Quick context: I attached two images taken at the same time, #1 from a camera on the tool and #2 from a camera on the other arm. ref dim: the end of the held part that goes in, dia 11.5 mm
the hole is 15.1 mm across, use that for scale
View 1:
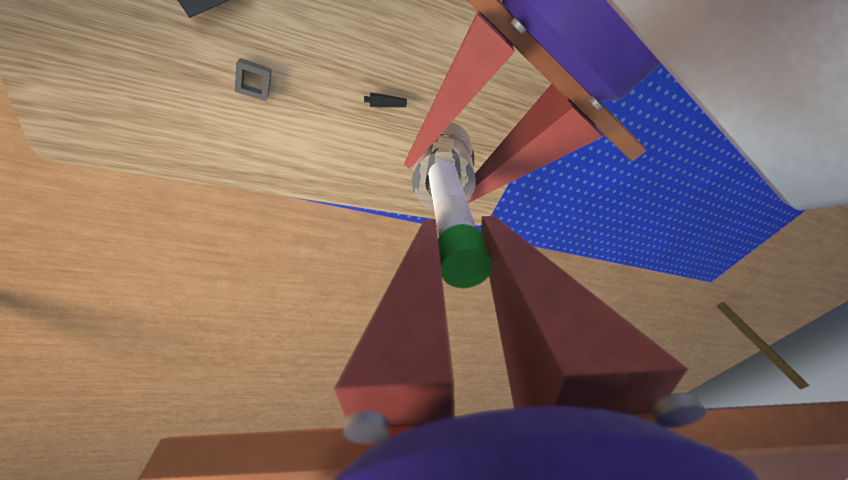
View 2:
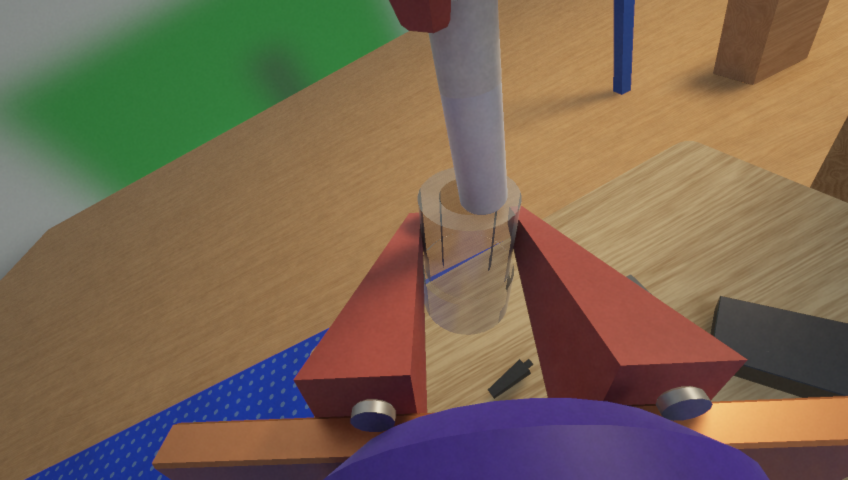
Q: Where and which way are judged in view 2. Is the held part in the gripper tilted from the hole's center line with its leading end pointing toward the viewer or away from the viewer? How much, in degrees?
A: away, 2°
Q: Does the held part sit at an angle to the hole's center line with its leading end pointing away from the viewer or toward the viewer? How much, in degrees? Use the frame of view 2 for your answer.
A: away, 2°
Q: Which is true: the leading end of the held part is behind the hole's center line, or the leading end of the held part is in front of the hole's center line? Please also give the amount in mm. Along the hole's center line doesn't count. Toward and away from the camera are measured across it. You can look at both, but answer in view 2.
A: in front, 3.0 mm
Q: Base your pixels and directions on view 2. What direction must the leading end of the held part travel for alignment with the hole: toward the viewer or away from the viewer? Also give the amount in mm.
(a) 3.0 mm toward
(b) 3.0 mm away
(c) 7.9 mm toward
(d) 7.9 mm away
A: b
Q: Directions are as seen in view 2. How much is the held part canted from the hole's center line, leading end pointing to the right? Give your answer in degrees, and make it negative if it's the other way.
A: 8
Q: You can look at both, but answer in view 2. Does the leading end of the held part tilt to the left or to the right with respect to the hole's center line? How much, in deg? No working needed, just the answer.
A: right, 8°
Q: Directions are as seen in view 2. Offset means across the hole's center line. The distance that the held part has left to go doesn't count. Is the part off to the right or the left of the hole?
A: It's off to the right.
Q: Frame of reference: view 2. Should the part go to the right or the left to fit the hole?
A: It should go to the left.
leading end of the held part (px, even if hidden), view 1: (442, 172)
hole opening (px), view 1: (443, 183)
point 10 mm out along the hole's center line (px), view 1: (443, 193)
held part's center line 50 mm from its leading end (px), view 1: (461, 249)
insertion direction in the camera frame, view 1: [0.06, -0.53, 0.85]
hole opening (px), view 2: (468, 195)
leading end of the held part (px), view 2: (483, 200)
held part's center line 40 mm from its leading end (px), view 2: (461, 13)
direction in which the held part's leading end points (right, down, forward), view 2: [0.22, 0.67, 0.71]
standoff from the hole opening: 0.9 mm
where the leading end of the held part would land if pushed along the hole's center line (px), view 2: (483, 203)
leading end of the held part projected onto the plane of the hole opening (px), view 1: (442, 172)
